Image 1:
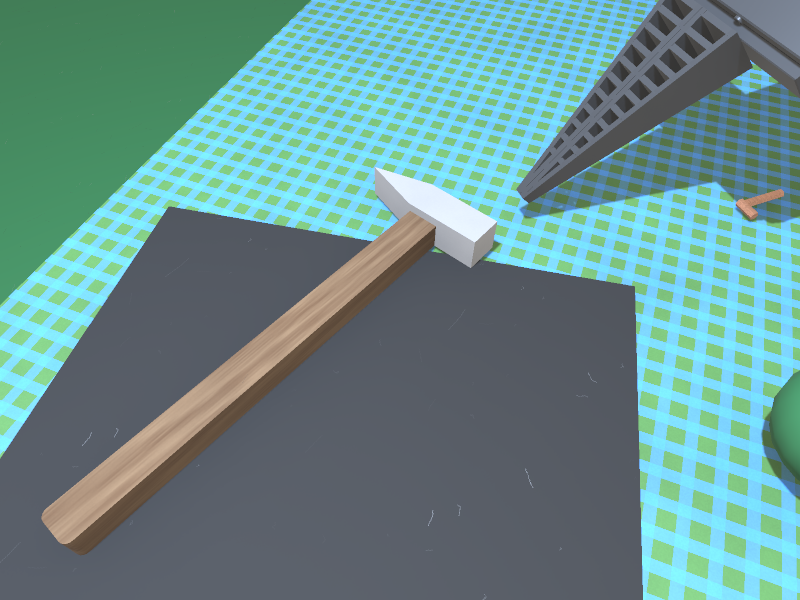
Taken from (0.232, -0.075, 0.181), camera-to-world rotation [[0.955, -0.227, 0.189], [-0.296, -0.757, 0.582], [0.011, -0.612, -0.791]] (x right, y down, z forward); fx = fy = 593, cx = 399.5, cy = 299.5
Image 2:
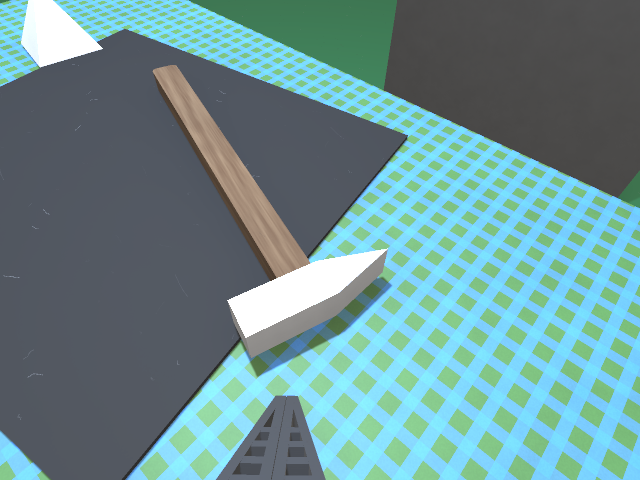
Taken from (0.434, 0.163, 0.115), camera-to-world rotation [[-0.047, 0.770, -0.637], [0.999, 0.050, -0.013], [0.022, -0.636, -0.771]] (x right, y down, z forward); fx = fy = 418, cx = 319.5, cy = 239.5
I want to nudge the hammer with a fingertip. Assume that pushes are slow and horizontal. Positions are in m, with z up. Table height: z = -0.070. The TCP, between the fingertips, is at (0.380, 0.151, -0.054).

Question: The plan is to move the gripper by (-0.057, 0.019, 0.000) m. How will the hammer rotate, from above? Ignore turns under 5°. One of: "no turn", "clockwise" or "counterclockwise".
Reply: counterclockwise

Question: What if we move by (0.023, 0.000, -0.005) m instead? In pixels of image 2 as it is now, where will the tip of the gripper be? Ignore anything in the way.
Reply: (281, 472)

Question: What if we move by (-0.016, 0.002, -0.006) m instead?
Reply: (295, 371)

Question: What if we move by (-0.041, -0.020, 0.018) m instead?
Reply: (246, 290)

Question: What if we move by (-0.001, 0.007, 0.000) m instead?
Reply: (304, 403)

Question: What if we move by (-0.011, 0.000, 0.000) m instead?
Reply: (289, 375)

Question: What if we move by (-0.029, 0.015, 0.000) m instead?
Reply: (326, 338)

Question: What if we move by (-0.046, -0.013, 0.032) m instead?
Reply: (262, 261)
